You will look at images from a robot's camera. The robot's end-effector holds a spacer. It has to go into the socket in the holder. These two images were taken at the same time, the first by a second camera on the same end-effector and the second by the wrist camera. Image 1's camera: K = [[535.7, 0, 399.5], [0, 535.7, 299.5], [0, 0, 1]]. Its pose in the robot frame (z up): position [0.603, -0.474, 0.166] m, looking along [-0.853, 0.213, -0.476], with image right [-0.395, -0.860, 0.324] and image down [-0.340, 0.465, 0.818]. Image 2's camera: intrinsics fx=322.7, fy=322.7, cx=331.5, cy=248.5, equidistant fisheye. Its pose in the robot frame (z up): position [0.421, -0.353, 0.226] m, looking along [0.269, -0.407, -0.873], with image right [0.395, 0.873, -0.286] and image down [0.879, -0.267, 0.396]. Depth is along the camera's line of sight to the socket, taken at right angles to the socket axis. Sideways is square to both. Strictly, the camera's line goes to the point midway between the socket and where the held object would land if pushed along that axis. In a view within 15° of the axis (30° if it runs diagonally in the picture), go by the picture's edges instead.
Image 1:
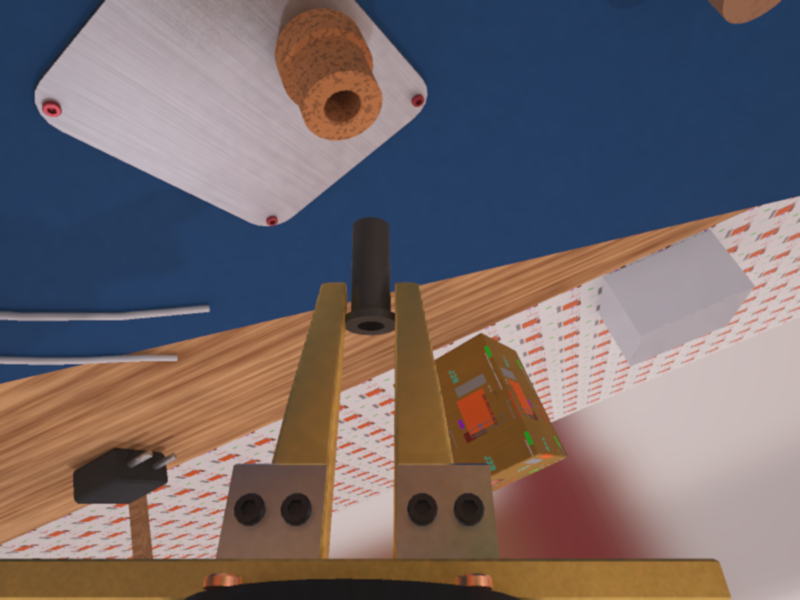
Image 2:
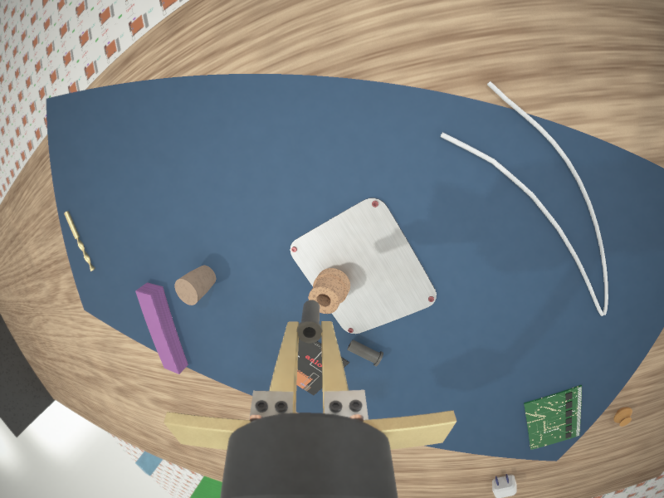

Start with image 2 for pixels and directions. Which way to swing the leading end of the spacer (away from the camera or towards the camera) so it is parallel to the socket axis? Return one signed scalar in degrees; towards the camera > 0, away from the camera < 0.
14.3

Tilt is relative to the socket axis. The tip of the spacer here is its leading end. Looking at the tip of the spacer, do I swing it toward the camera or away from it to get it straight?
Toward
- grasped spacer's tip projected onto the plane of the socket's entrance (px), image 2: (326, 283)
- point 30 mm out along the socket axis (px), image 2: (308, 327)

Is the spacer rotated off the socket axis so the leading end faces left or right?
left
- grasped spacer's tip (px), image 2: (311, 307)
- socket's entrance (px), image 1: (343, 107)
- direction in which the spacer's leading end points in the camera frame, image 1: [-0.02, -0.92, 0.39]
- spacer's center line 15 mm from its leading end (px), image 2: (310, 320)
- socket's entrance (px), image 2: (323, 300)
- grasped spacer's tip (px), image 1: (370, 227)
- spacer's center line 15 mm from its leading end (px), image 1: (371, 279)

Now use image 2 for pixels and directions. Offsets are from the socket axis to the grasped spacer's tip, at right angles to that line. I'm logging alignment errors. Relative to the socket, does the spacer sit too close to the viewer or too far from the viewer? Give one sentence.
It sits too close to the viewer.

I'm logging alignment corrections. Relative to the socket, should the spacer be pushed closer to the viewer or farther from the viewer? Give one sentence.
It should be pushed farther from the viewer.
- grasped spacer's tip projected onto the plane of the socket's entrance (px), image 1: (340, 150)
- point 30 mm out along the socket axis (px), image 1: (378, 190)

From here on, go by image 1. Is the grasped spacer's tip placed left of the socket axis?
yes

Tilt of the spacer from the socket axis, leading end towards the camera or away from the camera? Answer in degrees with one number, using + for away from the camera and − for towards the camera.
-3.4
